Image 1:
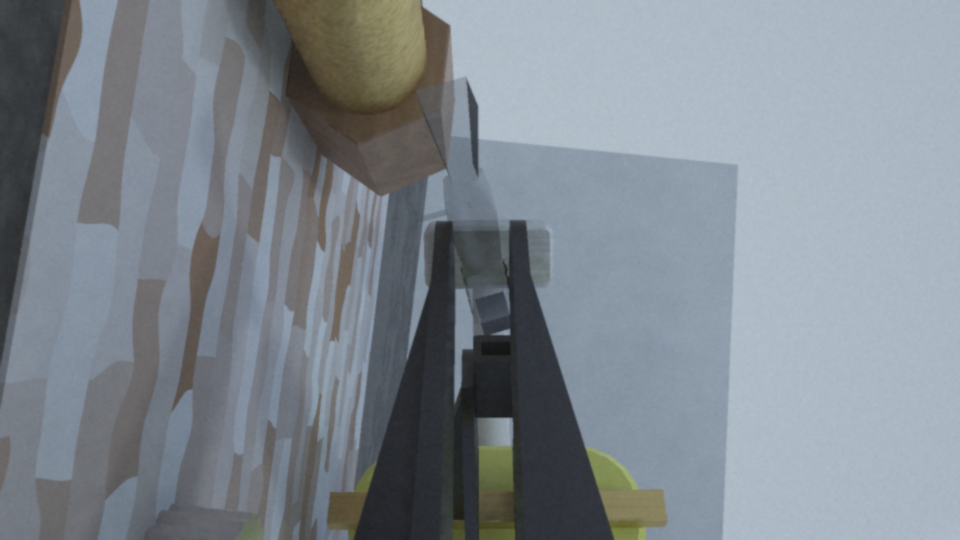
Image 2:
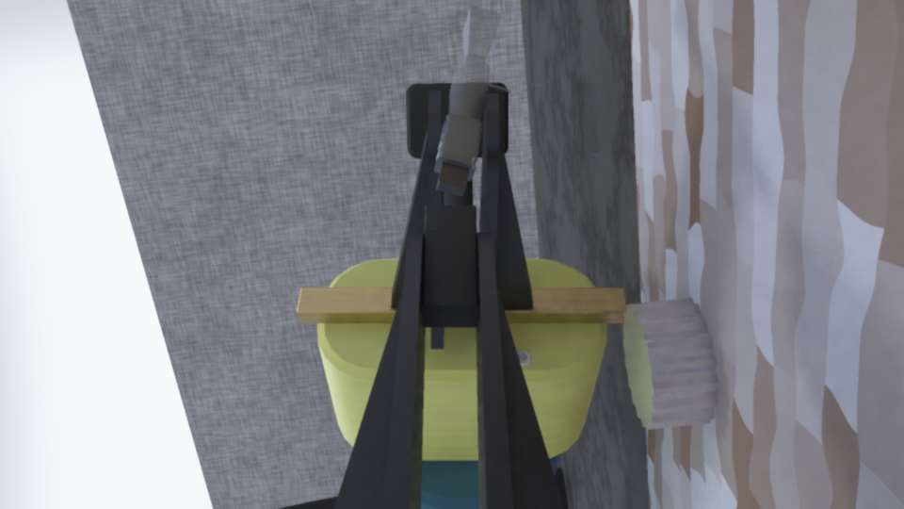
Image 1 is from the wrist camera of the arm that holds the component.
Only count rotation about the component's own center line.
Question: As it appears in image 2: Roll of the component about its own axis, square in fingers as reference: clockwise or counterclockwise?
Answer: Clockwise
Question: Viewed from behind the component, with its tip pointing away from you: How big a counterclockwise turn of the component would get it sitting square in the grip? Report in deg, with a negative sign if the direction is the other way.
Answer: -14
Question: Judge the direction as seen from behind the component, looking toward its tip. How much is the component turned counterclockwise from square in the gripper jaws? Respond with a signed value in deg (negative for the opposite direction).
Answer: +14
